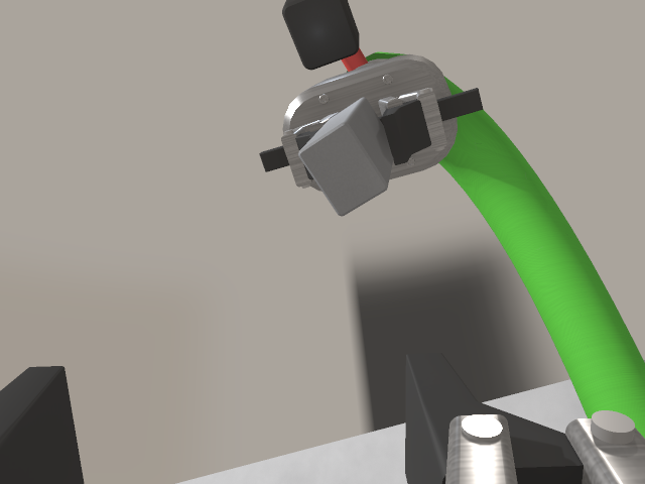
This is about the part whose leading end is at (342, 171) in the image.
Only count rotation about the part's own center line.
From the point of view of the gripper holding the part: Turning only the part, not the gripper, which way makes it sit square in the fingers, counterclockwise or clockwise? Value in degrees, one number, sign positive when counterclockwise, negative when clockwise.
16
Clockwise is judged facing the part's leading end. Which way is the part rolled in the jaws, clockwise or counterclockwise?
counterclockwise
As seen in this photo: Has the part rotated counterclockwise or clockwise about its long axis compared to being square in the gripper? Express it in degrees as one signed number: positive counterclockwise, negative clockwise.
16
